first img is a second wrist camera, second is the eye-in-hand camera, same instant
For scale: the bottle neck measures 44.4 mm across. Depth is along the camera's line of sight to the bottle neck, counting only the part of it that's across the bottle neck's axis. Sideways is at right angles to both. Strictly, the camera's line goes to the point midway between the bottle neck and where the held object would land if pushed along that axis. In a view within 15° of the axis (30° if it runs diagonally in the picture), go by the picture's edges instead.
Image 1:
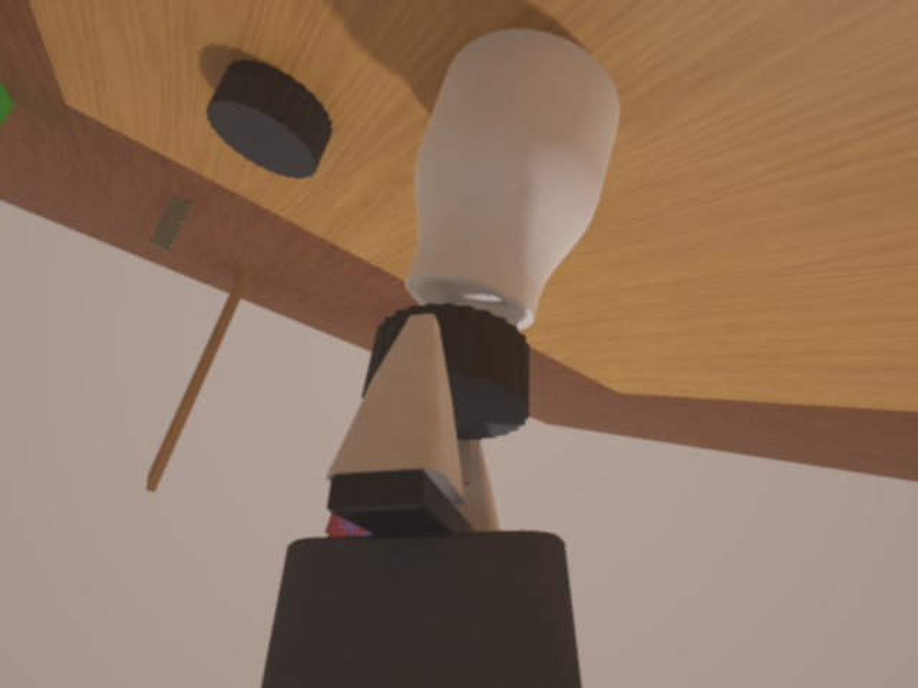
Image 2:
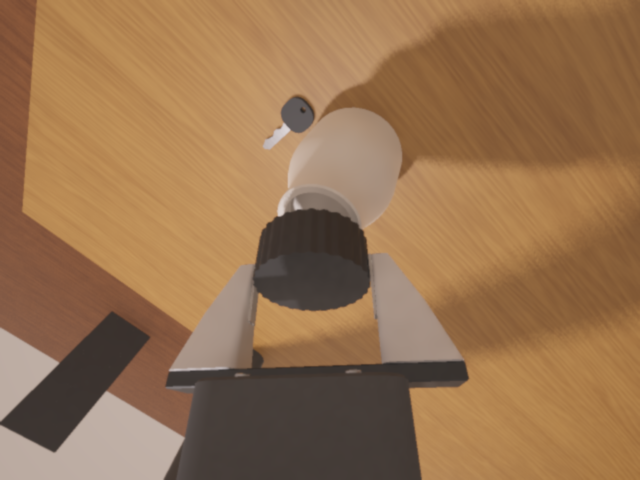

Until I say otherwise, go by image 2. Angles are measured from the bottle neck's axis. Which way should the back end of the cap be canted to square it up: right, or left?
It should be canted left.
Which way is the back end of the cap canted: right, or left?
It's canted right.
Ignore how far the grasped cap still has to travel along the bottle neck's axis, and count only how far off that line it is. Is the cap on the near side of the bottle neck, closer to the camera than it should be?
Yes
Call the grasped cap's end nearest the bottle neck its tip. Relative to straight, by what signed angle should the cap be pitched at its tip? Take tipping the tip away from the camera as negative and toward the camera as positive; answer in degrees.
-6°
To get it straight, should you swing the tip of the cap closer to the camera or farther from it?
farther
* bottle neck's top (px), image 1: [467, 306]
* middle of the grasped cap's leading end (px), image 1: [452, 349]
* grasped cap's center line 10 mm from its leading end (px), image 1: [449, 376]
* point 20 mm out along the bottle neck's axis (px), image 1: [450, 362]
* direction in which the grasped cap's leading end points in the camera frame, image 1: [0.10, -0.85, 0.52]
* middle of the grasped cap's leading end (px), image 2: [313, 245]
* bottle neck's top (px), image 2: [317, 224]
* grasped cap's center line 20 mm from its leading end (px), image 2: [311, 282]
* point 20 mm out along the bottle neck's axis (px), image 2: [304, 249]
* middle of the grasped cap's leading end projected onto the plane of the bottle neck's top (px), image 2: [323, 225]
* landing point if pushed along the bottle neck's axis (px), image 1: [466, 303]
